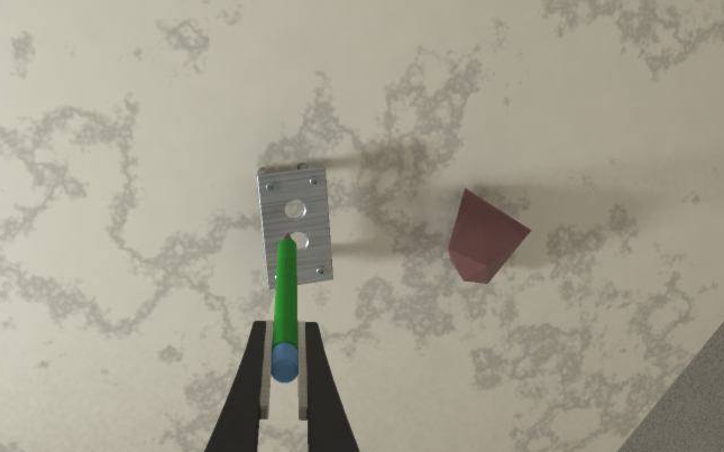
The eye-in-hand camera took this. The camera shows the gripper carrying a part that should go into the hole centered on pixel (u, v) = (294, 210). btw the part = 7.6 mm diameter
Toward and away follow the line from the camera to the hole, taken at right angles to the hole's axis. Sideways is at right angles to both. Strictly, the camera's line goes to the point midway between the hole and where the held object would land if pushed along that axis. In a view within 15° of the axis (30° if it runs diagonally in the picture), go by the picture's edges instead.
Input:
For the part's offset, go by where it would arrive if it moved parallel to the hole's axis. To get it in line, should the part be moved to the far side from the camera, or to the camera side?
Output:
To the camera side, 5.9 mm.
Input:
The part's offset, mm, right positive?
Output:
-7.7 mm
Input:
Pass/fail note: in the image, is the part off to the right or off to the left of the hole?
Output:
Off to the left
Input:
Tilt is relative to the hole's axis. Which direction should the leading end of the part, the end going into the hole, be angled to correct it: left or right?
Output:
left
